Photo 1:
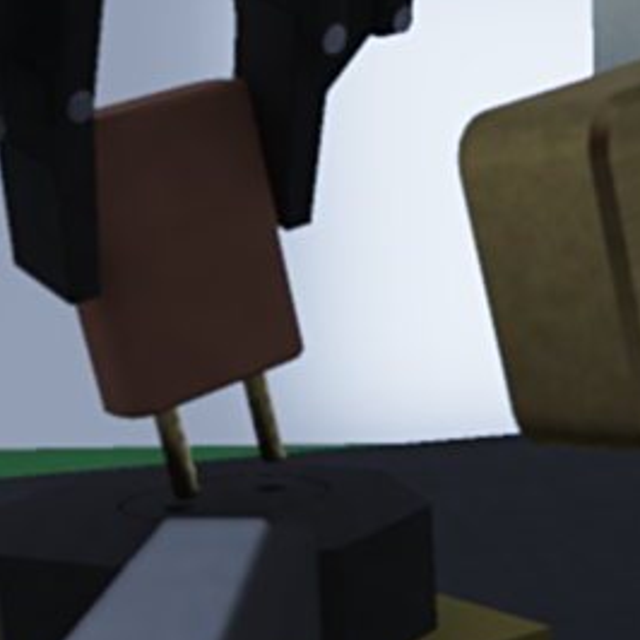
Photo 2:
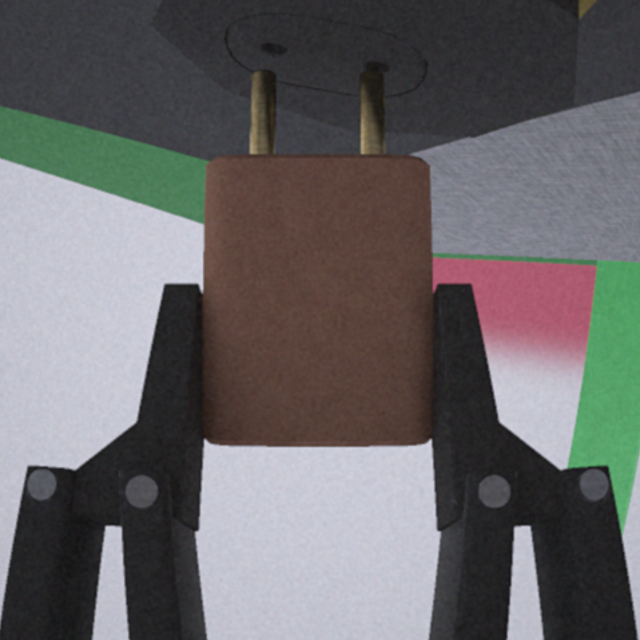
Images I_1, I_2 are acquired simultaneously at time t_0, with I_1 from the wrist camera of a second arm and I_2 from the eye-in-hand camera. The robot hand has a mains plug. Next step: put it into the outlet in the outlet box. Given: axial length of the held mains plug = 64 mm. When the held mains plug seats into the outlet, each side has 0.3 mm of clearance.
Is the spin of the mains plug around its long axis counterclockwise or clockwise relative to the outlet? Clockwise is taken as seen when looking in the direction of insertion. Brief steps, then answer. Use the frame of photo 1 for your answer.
Across its tip, its midline runs from [177, 501] to [282, 455]
Matched to the outlet, that would run from [176, 500] to [284, 456]
So it's rolled about 3° counterclockwise
Answer: Counterclockwise
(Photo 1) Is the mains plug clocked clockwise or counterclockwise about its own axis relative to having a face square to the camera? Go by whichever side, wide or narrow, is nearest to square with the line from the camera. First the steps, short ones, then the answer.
Across its tip, its midline runs from [177, 501] to [282, 455]
Square to the camera, that would run from [165, 492] to [296, 463]
So it's rolled about 33° counterclockwise
Answer: Counterclockwise
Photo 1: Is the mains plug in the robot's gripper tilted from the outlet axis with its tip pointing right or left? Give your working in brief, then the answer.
Tip at [231, 478]
50 mm back along its center line: [159, 189]
If it were straight, that would be at [205, 180]
The difference has a component of 46.0 px left
At about 6.19 px/mm, that's 46.0 / 6.19 = 7.4 mm
Its back end leans asin(7.4 / 50) = 9° that way, so its tip points right
Answer: Right
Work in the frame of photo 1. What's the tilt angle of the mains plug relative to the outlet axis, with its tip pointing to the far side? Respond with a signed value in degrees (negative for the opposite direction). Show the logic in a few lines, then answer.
If it were straight, the mains plug would be seen about 78° from end-on
It's seen about 73° from end-on
Its back end leans 78 - 73 = 5° to the near side, so its tip points to the far side
Answer: +5
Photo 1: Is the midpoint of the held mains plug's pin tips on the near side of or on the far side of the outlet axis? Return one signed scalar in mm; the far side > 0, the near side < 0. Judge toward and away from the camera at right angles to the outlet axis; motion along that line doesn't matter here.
-0.5
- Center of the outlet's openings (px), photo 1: [225, 497]
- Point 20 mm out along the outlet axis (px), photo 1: [215, 383]
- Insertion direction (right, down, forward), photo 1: [0.03, 0.94, 0.33]
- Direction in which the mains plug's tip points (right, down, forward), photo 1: [0.16, 0.89, 0.43]
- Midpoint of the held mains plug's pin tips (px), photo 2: [317, 72]
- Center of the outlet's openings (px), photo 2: [325, 59]
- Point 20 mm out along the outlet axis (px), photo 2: [305, 161]
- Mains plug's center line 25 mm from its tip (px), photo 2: [317, 209]
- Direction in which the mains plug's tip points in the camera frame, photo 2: [0.00, -1.00, 0.07]
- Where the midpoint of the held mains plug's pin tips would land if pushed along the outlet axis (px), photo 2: [321, 55]
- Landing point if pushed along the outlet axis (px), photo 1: [233, 497]
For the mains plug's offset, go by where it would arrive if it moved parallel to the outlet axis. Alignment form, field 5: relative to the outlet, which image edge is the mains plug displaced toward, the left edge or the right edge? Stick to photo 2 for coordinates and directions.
Left edge
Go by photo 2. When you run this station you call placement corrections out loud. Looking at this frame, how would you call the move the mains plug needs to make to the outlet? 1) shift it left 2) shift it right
2
